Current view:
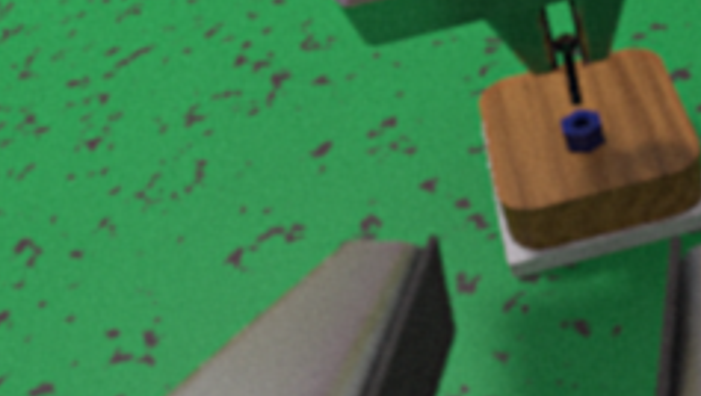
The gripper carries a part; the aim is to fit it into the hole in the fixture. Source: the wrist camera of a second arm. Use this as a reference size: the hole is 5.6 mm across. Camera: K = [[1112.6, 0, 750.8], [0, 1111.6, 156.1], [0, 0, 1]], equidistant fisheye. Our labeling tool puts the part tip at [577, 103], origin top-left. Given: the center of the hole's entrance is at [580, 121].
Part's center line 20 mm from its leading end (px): [565, 41]
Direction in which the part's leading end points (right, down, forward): [0.08, 0.84, 0.54]
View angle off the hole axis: 55°
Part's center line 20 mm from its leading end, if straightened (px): [564, 44]
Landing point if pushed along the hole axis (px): [581, 121]
